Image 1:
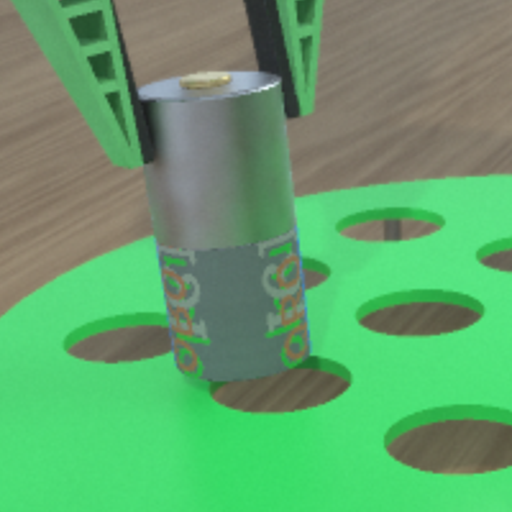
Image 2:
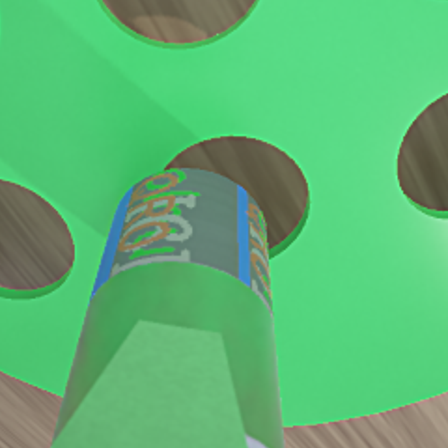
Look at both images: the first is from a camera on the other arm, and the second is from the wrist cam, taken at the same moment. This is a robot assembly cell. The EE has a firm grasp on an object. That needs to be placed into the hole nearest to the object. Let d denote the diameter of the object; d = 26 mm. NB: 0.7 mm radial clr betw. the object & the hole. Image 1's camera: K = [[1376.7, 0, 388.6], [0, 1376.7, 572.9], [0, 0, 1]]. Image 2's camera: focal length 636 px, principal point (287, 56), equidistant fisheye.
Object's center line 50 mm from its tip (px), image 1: (205, 84)
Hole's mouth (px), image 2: (231, 206)
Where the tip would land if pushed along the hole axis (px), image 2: (189, 221)
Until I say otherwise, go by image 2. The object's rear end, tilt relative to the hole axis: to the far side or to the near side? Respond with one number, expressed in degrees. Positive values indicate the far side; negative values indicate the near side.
0
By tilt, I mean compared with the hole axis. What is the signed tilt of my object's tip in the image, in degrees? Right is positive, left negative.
3°
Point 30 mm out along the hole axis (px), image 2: (243, 325)
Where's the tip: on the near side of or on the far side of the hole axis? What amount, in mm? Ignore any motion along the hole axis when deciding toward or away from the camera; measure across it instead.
Far side, 2.9 mm
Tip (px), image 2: (189, 234)
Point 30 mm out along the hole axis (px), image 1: (265, 227)
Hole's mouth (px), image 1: (280, 382)
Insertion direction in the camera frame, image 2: [-0.12, -0.32, 0.94]
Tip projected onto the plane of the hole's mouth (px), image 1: (245, 376)
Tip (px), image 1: (243, 357)
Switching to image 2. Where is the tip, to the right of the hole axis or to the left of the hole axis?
Left
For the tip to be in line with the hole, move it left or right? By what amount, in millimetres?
Right, 7.4 mm
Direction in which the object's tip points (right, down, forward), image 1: [0.08, 0.87, 0.49]
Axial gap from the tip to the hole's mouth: 3.9 mm
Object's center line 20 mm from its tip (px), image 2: (181, 312)
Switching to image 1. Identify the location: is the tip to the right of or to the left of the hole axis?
Left
